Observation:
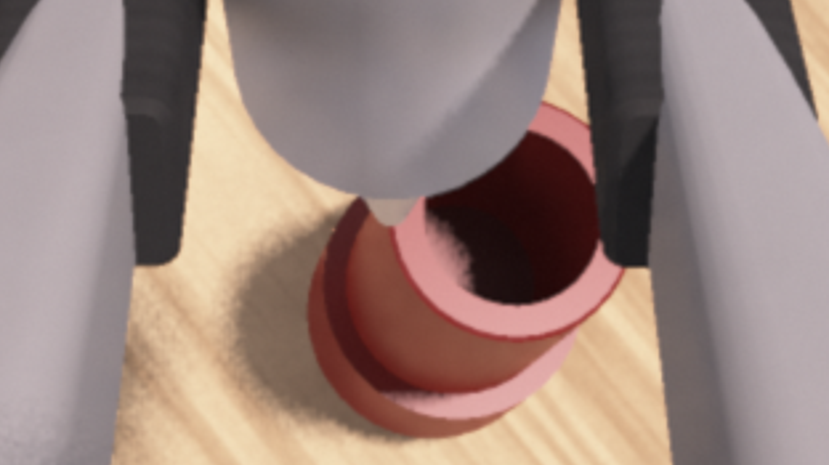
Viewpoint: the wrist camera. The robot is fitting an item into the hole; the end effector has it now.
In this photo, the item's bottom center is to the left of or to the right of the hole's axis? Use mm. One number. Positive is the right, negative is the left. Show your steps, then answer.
Bottom at [391, 209], hole at [512, 216]
Gap along the axis ≈ 21.4 mm
Pushed straight in, it lands at [356, 267]
Its miss has a component of 157.2 px to the left
Scale that way ≈ 13.35 px/mm
Offset = 157.2 / 13.35 = 11.8 mm
=> -11.8
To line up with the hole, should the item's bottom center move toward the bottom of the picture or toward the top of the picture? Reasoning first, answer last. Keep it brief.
Bottom at [391, 209], hole at [512, 216]
Gap along the axis ≈ 21.4 mm
Pushed straight in, it lands at [356, 267]
Its miss has a component of 54.5 px toward the bottom of the picture
Scale that way ≈ 13.32 px/mm
Offset = 54.5 / 13.32 = 4.1 mm
=> up
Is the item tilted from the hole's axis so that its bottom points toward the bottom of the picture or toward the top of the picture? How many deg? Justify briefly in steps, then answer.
Bottom at [391, 209]
30 mm back along its center line: [391, 47]
If it were straight, that would be at [458, 99]
The difference has a component of 51.9 px toward the top of the picture
At about 17.76 px/mm, that's 51.9 / 17.76 = 2.9 mm
Its rear end leans asin(2.9 / 30) = 6° that way, so its bottom points toward the bottom of the picture
=> down, 6°
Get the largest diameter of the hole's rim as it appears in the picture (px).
182 px
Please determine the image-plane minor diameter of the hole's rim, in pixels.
174 px
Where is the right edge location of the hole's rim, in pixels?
[602, 217]
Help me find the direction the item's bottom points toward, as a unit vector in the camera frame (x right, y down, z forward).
[0.02, 0.39, 0.92]
